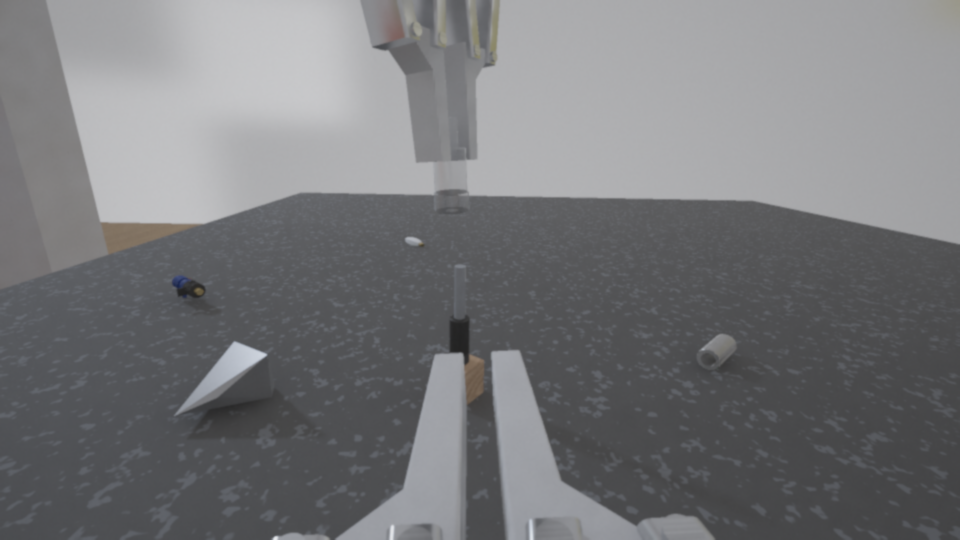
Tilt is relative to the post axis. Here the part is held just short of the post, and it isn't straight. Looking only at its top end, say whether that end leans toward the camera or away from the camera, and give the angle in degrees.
Toward the camera, 3°

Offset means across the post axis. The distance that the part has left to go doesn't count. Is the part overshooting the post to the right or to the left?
left

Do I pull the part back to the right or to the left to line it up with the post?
right

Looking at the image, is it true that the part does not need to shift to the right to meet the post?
No

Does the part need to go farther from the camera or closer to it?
Farther from the camera, by 5.5 mm.

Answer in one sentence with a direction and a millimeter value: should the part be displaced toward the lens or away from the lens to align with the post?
It should be displaced 5.5 mm away from the lens.

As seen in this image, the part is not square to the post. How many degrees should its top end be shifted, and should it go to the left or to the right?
3 degrees, to the right

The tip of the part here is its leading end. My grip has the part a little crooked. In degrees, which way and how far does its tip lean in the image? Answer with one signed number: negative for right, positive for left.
-3°
